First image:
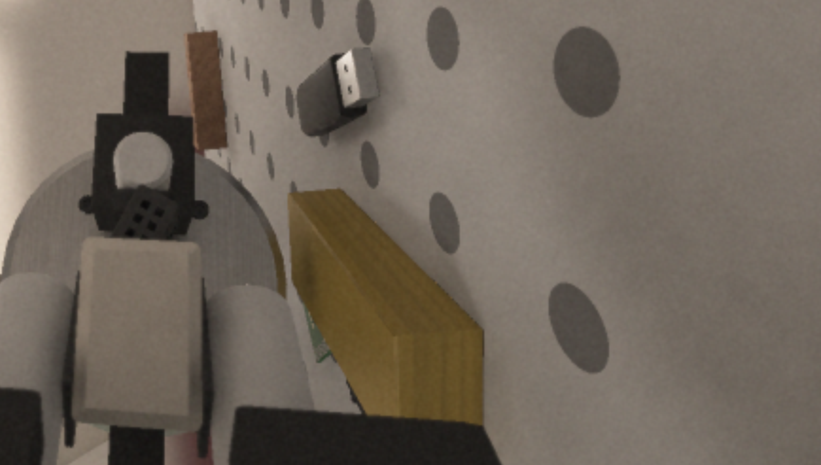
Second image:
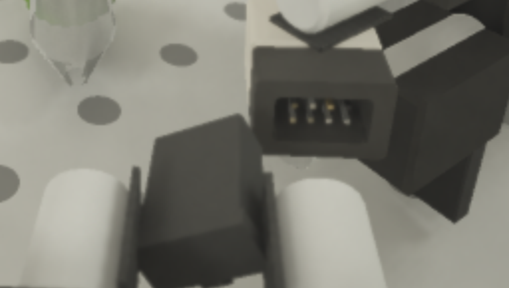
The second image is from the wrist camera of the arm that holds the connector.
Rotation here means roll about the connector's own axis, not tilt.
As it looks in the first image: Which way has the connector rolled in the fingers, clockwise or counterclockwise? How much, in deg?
27° clockwise
